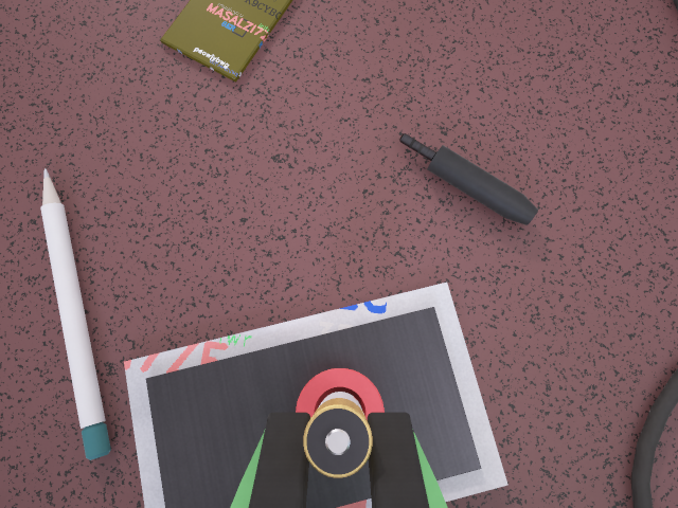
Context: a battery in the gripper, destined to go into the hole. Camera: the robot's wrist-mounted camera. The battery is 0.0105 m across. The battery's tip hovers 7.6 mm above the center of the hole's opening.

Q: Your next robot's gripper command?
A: It's lined up and straight, so slide it straight in.
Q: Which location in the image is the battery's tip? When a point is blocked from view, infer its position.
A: [340, 414]
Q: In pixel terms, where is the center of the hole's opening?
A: [340, 413]
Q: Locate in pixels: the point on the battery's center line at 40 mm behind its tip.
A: [338, 437]
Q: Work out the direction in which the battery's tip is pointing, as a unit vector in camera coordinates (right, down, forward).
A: [0.01, 0.23, 0.97]
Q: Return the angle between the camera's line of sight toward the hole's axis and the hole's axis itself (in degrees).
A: 5°
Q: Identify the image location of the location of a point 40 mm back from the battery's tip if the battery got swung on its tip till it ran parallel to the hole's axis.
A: [340, 437]
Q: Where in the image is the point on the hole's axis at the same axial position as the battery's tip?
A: [340, 416]
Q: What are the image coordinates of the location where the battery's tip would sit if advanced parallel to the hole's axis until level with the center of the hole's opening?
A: [340, 411]
